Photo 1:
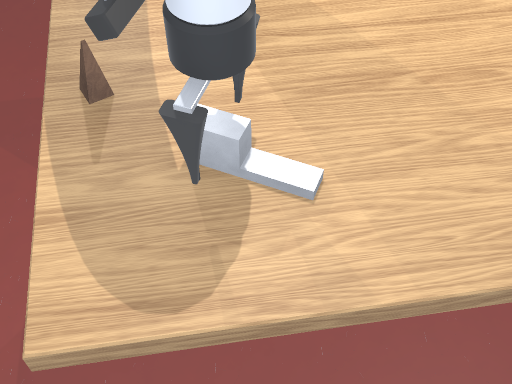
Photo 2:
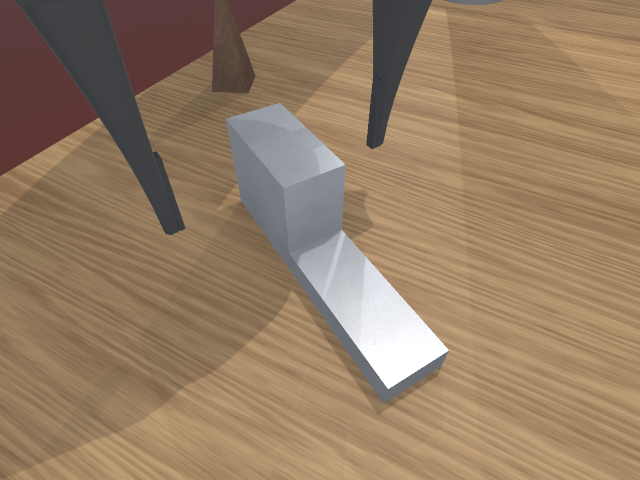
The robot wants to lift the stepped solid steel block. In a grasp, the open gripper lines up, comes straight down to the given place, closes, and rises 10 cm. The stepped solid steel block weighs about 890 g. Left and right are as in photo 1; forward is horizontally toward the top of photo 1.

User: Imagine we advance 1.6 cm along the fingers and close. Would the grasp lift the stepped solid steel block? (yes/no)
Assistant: yes
